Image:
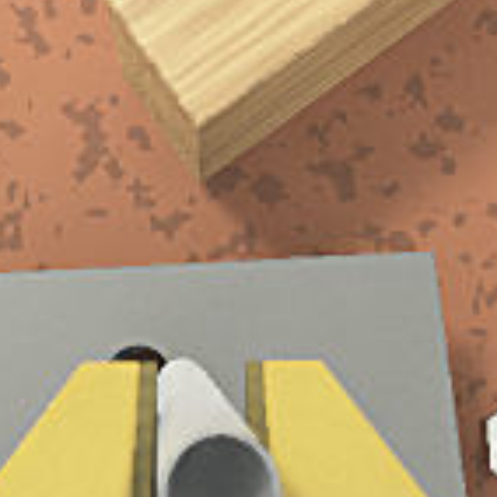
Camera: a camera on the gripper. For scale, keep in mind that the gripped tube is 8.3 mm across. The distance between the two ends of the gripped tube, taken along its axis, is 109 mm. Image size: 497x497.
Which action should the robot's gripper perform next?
Tilt the gripped tube's rear end 2.4 degrees left and 4.8 degrees toward the top of the picture, pivoting on its leading end. Move the gripped tube 7.3 mm left. Then push it straight in.
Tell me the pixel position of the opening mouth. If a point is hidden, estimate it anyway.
(137, 383)
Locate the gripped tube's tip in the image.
(182, 387)
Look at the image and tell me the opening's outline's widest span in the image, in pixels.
78
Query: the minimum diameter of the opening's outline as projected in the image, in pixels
70
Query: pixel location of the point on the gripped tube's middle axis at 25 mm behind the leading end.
(186, 399)
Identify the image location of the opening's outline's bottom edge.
(136, 422)
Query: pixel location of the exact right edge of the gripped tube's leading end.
(208, 387)
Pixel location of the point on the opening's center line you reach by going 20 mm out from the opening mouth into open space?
(130, 379)
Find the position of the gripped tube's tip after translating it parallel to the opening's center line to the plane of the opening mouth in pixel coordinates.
(182, 387)
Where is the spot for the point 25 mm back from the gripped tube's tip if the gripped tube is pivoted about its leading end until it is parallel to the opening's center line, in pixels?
(178, 382)
